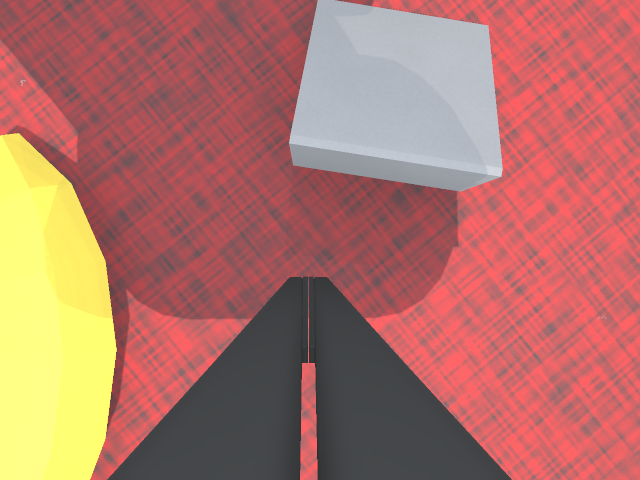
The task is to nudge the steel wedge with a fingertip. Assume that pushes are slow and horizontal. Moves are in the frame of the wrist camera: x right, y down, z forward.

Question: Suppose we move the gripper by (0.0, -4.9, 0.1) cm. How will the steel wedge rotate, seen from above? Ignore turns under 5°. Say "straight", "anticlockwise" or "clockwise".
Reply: clockwise
